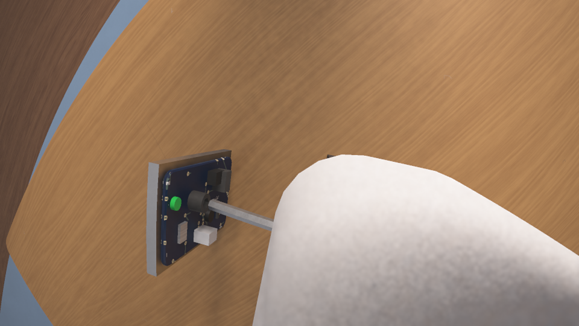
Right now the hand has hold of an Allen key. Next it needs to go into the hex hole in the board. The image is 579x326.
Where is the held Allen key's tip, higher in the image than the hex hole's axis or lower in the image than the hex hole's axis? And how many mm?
0 mm
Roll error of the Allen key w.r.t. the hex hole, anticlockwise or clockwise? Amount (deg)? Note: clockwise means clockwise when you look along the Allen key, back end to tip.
Can't tell exactly from this view: somewhere between 16° clockwise and 26° anticlockwise. I'd look again from closer, or from another side.
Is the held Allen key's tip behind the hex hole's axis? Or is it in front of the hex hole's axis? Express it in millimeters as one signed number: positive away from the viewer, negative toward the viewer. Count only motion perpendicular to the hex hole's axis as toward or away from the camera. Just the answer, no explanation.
1
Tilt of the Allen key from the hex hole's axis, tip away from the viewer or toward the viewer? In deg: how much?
Away, 3°
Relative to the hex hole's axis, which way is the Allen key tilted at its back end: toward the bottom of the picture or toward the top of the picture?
Down
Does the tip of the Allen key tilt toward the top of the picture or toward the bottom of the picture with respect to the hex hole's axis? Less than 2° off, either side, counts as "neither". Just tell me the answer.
Up
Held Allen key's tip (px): x=210, y=203
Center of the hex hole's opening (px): x=205, y=203
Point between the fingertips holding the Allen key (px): x=296, y=227
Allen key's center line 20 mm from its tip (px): x=249, y=217
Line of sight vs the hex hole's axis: 66°
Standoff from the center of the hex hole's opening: 2 mm
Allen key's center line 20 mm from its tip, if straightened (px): x=251, y=213
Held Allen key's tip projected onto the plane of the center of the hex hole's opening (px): x=206, y=203
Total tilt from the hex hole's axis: 6°
